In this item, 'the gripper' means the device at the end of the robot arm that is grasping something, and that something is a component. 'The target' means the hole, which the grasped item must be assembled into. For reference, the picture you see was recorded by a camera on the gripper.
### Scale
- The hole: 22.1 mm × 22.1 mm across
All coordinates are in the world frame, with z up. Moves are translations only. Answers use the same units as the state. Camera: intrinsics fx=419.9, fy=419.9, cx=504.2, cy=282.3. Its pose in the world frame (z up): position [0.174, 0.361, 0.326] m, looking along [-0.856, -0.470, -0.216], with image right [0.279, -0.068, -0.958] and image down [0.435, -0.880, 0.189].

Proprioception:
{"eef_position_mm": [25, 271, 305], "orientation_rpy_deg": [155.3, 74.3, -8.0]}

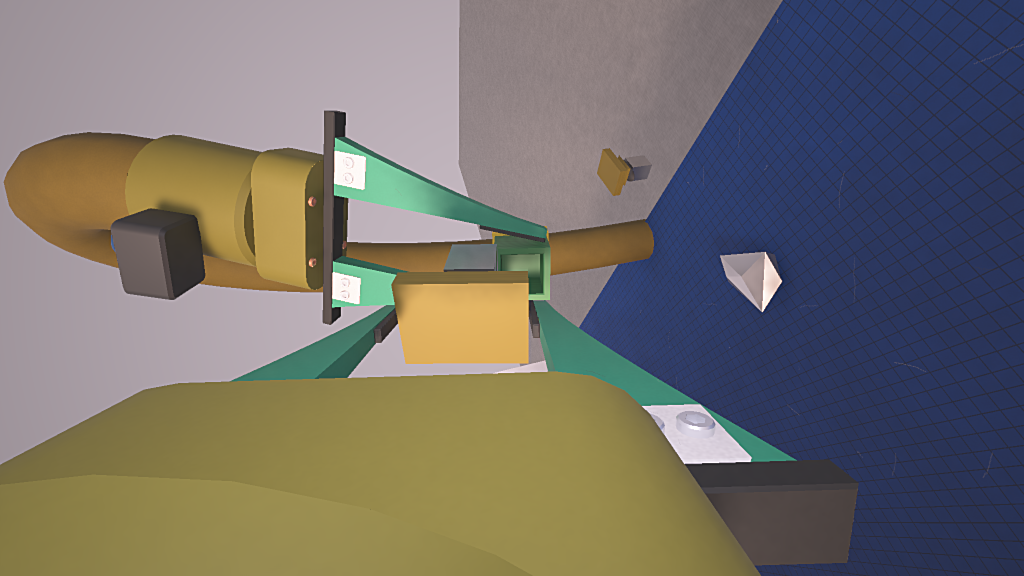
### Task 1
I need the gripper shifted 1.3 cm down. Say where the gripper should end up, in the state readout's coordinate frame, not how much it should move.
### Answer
[25, 271, 292]
